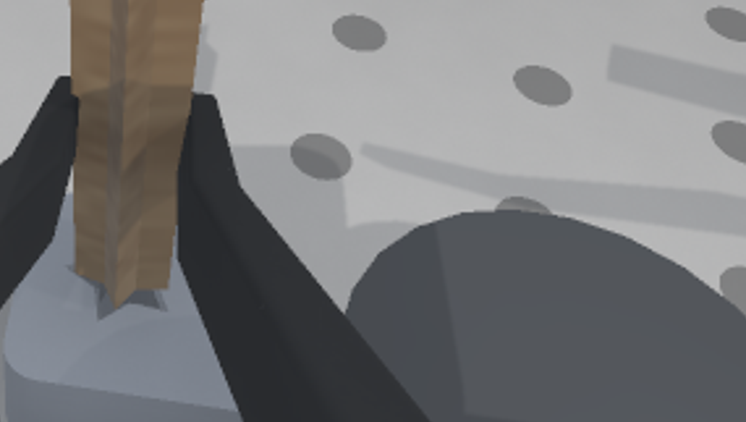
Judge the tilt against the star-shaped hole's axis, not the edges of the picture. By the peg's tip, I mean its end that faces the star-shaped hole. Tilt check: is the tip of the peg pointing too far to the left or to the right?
right

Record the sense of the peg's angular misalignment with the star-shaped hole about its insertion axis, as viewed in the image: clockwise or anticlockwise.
anticlockwise

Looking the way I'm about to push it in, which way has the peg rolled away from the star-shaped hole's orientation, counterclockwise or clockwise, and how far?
Counterclockwise, 14°.

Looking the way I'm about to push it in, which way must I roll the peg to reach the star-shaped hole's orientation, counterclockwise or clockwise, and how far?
Clockwise, 14°.
